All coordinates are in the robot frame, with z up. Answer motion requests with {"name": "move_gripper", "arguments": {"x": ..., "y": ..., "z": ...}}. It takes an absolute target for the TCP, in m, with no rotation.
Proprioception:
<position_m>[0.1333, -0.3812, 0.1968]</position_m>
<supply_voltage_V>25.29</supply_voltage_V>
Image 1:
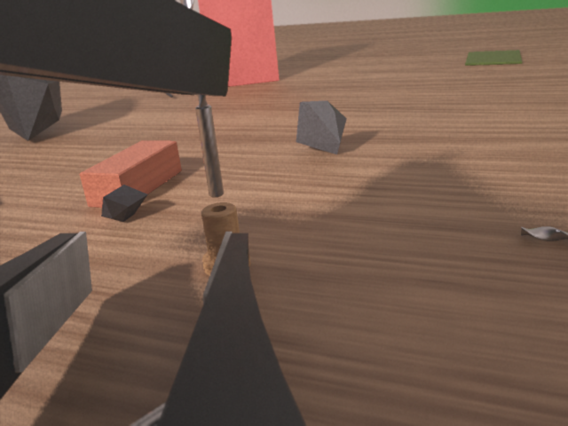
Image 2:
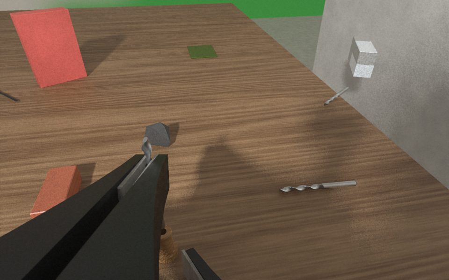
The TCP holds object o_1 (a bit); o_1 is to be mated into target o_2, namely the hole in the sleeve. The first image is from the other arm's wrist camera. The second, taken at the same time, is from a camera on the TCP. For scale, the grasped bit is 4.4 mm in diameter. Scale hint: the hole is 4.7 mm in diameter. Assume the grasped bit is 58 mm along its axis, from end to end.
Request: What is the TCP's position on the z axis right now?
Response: 0.1968 m
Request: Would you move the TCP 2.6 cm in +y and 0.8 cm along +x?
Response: {"name": "move_gripper", "arguments": {"x": 0.1413, "y": -0.3552, "z": 0.1968}}
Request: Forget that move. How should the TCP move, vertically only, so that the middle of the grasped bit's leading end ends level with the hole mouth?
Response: {"name": "move_gripper", "arguments": {"x": 0.1333, "y": -0.3812, "z": 0.1925}}
